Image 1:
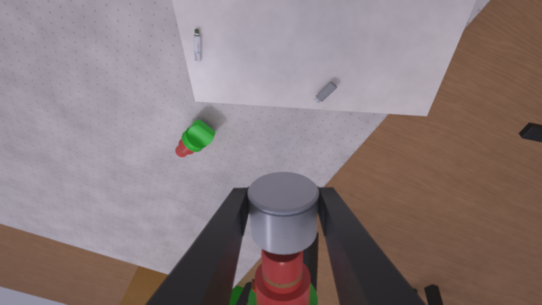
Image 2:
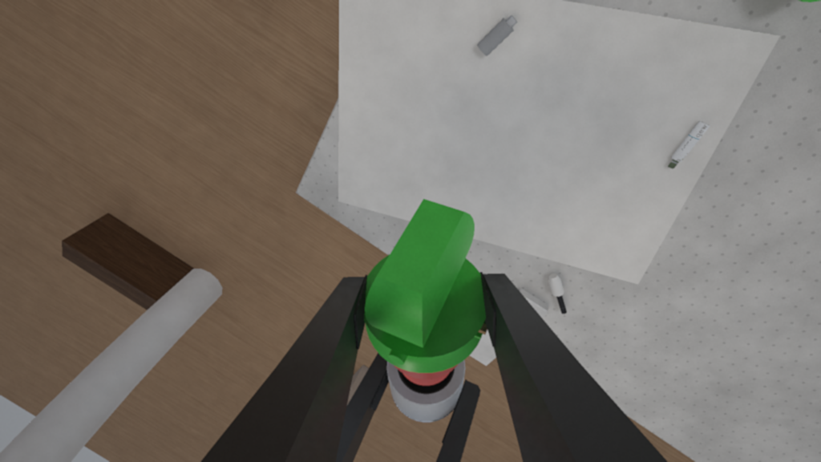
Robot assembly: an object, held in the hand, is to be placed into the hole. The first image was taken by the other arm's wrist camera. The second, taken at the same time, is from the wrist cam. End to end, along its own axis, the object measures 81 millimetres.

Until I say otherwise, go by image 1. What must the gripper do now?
Move the object 1 mm to the right and 2 mm further from the camera. Then slide it straight in.
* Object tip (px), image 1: [282, 247]
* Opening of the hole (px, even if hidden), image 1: [283, 229]
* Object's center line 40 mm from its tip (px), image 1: [282, 298]
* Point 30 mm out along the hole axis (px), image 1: [283, 271]
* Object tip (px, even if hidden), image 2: [425, 360]
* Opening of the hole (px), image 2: [425, 365]
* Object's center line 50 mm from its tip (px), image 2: [424, 299]
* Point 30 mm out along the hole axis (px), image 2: [425, 334]
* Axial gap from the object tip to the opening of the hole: 10 mm
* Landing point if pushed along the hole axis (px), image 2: [426, 369]
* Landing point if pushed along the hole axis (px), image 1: [281, 232]
